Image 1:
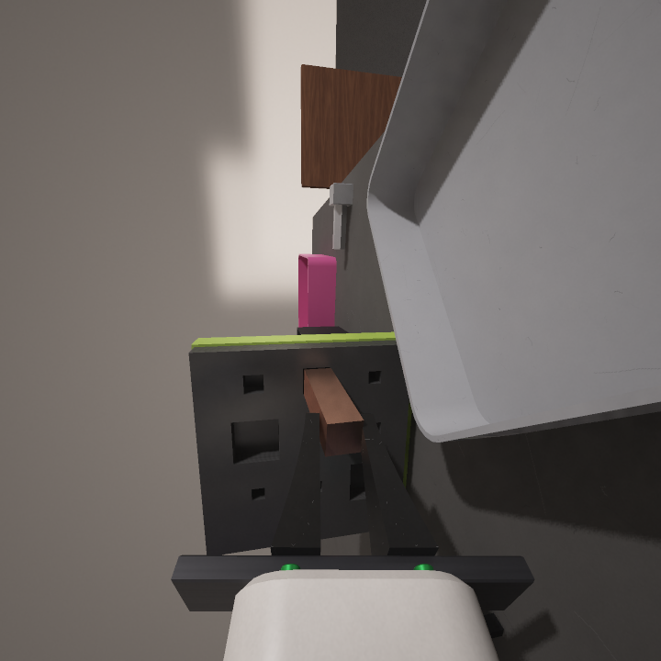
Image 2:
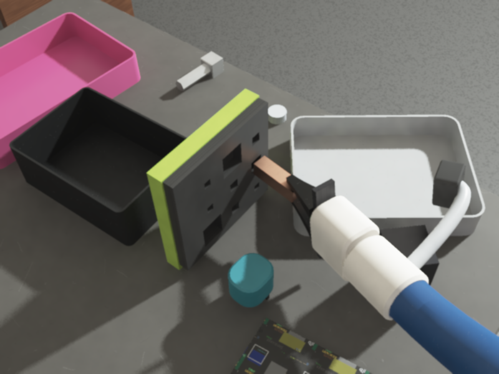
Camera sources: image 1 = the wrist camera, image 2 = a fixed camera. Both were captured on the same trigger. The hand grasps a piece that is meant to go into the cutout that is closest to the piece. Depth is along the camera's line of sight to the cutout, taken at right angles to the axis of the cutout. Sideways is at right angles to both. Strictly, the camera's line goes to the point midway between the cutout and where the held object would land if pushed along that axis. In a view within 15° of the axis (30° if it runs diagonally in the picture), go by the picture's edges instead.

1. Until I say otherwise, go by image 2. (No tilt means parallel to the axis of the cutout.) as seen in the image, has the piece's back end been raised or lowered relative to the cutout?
it's been lowered.

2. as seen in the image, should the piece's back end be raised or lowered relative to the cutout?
it should be raised.

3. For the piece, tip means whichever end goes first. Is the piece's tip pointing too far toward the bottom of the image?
No
